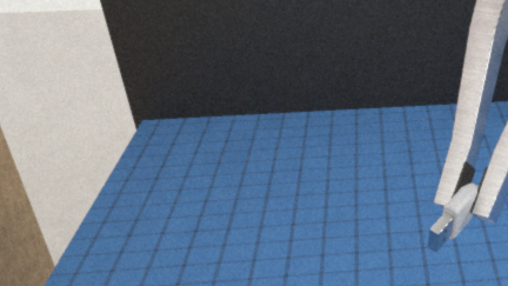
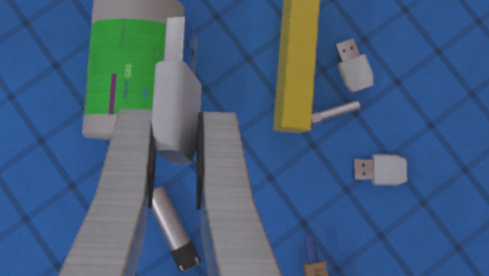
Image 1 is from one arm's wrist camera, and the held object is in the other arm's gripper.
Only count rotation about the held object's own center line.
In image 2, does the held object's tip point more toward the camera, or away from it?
Away

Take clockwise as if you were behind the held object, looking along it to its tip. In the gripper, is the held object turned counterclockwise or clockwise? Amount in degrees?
Counterclockwise, 16°

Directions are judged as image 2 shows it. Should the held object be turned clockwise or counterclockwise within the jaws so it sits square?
Clockwise
